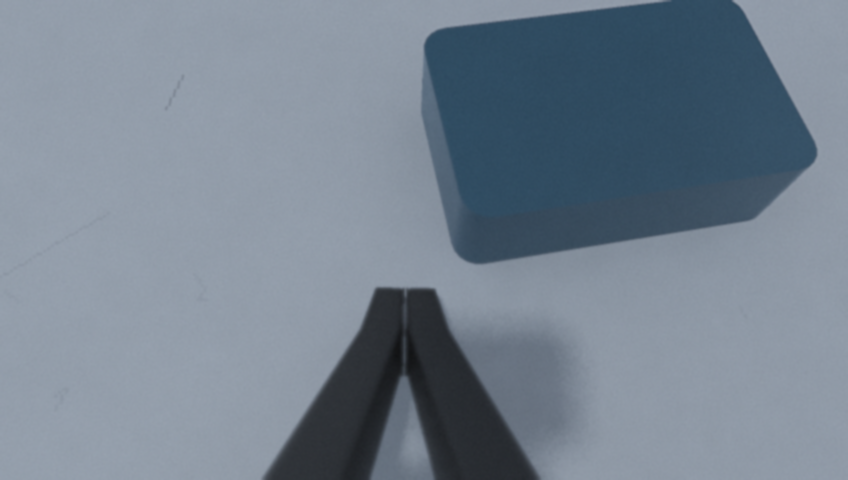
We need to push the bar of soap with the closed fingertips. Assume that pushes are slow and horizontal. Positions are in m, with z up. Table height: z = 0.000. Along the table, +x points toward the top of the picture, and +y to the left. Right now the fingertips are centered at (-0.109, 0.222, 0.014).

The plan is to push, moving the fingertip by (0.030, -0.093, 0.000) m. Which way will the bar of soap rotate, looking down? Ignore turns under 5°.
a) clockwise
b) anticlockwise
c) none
c

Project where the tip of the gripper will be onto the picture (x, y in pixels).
(778, 202)

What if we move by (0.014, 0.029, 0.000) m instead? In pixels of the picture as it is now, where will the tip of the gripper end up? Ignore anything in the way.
(280, 252)

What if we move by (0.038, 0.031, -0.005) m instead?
(284, 177)
